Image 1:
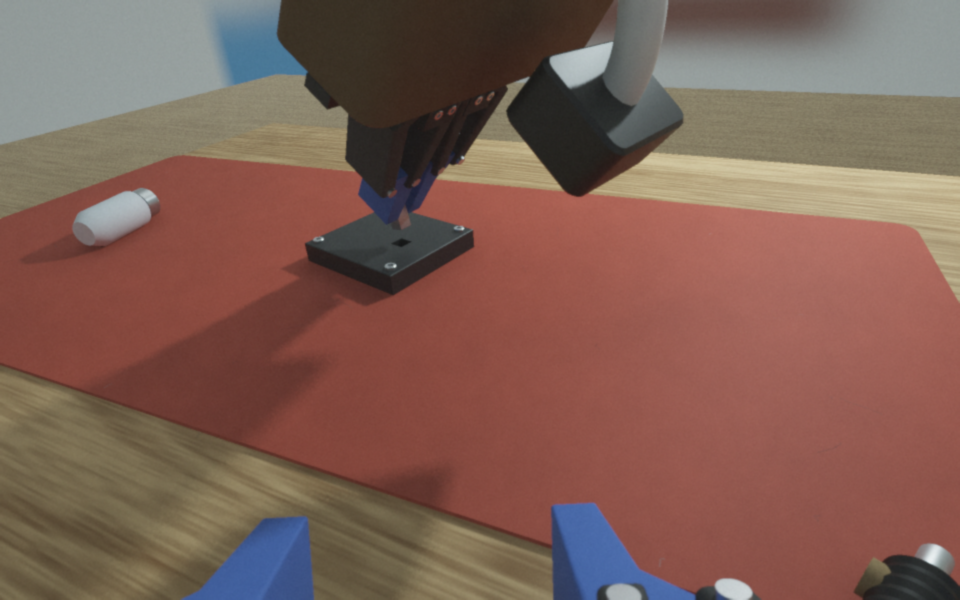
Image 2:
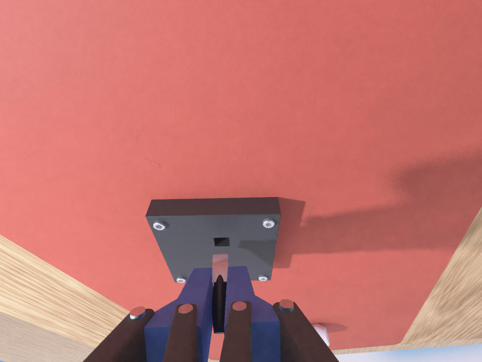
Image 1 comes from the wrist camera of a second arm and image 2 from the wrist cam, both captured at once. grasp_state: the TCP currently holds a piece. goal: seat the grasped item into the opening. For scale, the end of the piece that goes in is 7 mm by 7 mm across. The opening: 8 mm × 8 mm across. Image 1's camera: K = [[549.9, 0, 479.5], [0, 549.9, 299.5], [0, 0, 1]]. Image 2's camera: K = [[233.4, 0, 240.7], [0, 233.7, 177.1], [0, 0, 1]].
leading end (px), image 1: (401, 227)
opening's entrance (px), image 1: (401, 242)
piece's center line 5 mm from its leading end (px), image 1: (399, 218)
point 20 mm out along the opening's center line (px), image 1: (396, 207)
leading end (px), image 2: (220, 256)
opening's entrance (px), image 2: (221, 242)
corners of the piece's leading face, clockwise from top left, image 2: (212, 254), (227, 253), (228, 258), (214, 259)
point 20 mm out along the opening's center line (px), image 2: (219, 280)
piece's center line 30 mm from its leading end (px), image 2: (220, 329)
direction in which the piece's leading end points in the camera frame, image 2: [-0.04, -0.79, 0.61]
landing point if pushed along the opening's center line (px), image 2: (221, 239)
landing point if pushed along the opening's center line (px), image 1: (404, 243)
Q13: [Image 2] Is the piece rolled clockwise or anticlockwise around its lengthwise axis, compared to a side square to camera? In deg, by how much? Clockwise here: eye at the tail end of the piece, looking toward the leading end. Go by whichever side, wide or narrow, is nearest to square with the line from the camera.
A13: Hard to tell from this view: somewhere between 1 degree clockwise and 30 degrees anticlockwise. I'd look again from closer, or from another side.
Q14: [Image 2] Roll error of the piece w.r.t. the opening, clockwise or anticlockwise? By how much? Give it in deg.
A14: 0 degrees
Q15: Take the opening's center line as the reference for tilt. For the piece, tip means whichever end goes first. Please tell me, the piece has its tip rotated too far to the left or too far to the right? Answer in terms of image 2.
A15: Too far to the left.
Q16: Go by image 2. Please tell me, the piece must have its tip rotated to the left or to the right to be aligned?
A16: To the right.
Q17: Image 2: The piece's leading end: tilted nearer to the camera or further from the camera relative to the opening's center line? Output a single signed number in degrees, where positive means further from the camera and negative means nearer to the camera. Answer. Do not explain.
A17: -11
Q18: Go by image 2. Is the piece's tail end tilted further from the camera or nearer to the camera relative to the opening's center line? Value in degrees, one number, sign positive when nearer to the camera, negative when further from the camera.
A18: -11
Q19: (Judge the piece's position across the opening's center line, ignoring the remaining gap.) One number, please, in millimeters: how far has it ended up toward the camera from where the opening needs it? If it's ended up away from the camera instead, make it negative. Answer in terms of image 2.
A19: +2.0 mm
